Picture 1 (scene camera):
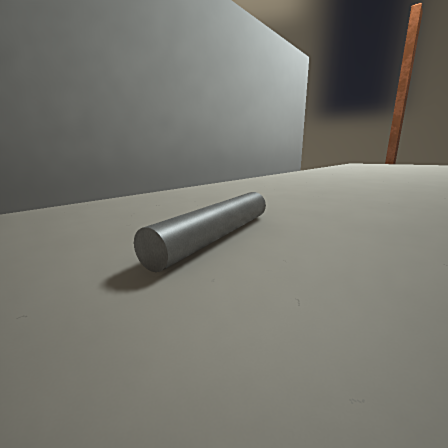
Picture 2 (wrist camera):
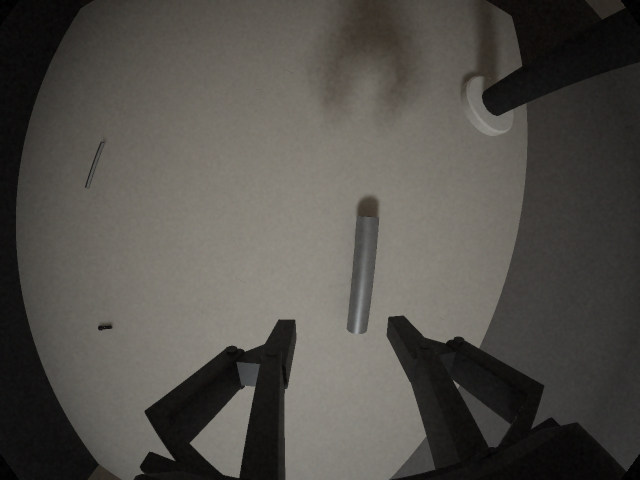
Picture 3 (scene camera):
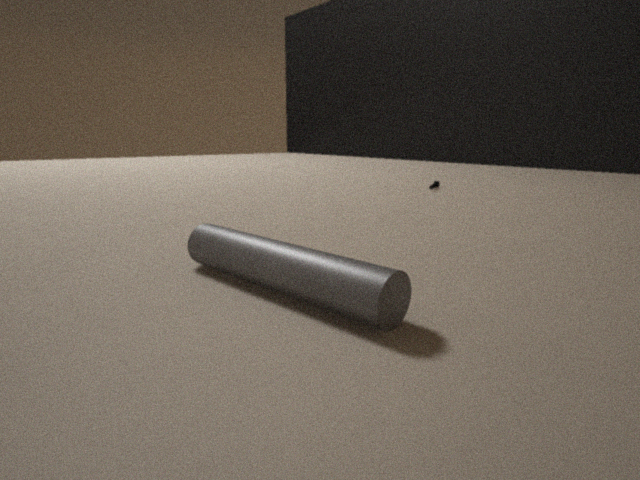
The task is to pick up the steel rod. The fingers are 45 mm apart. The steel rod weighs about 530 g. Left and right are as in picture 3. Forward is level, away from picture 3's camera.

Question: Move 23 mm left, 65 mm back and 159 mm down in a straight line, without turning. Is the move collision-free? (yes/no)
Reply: no
